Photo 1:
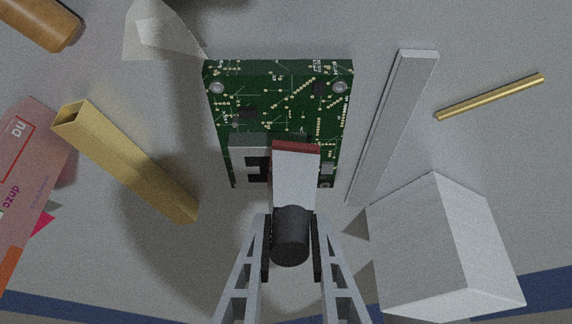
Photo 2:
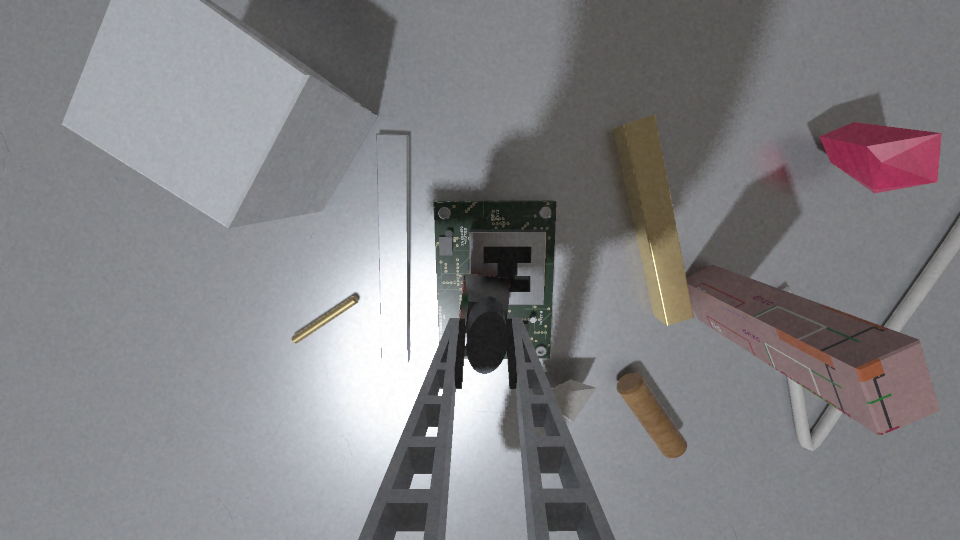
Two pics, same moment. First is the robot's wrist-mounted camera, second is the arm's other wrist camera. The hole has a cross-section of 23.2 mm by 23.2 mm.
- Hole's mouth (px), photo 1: [269, 170]
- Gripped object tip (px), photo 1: [293, 156]
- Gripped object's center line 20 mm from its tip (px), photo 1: [291, 191]
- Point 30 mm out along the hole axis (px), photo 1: [267, 224]
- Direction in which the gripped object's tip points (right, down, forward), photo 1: [0.03, -0.78, 0.62]
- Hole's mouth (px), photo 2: [507, 269]
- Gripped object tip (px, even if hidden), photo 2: [483, 295]
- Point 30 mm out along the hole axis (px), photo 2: [511, 287]
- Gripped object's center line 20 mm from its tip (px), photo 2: [484, 311]
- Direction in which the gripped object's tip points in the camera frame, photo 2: [-0.04, -0.27, 0.96]
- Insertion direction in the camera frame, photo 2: [0.00, -0.23, 0.97]
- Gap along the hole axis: 0.9 mm
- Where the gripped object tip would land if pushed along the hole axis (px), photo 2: [483, 294]
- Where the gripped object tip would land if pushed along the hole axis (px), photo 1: [293, 154]
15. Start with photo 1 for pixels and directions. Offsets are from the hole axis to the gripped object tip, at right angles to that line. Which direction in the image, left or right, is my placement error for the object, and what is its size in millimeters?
Right, 11.5 mm
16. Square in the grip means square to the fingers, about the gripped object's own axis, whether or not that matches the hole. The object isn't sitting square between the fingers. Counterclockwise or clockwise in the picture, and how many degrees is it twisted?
Clockwise, 7°
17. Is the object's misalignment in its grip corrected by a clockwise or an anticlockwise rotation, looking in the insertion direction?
Anticlockwise
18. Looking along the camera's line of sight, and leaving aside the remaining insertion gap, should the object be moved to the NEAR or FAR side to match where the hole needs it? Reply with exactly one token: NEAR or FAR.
FAR
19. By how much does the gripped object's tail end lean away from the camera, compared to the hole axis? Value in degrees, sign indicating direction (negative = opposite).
-2
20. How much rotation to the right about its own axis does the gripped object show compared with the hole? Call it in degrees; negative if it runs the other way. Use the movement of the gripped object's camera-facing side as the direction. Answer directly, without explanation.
7
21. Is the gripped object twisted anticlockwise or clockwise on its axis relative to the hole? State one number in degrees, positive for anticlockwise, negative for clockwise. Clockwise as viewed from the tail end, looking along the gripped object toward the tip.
-7
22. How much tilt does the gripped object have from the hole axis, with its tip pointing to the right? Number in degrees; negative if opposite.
2
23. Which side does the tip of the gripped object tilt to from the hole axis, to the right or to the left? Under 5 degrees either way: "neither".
neither
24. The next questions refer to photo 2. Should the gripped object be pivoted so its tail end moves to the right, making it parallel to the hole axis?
No
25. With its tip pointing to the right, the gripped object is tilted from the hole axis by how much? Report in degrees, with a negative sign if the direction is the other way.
-2
